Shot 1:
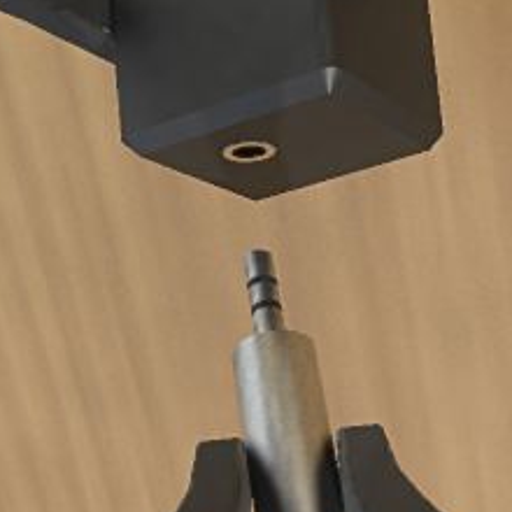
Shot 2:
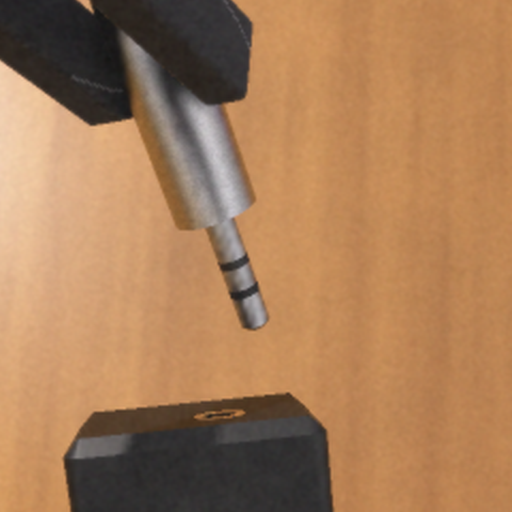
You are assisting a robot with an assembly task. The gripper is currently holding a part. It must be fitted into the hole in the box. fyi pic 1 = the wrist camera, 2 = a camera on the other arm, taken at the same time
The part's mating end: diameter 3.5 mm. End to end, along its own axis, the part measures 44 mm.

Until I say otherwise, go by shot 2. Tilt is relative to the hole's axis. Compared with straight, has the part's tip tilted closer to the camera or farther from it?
Farther from the camera.

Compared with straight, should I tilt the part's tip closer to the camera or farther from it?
Closer to the camera.

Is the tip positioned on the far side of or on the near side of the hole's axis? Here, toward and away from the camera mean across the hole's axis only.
far side

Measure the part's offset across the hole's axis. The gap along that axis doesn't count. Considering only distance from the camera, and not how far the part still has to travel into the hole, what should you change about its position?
Move it closer to the camera

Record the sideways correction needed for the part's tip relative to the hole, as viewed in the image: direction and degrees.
Left, 14°

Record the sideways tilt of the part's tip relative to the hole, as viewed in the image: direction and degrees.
Right, 14°

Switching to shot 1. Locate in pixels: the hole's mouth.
[249, 151]

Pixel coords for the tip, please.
[257, 255]

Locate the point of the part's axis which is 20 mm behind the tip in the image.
[281, 399]

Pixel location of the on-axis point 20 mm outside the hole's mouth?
[266, 330]

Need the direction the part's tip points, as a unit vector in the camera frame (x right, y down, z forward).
[-0.18, -0.86, 0.47]

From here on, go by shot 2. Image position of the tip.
[256, 325]

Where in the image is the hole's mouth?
[219, 415]

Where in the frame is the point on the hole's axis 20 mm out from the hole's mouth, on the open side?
[199, 229]

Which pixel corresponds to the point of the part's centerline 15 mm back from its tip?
[212, 203]

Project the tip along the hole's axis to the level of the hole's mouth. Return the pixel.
[264, 401]

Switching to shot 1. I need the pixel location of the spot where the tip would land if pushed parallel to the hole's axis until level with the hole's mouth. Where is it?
[250, 182]

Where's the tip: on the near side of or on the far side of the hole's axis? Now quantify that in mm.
10 mm to the far side

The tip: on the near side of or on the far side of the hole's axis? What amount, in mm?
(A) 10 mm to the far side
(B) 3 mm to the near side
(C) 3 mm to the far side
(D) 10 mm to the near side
A
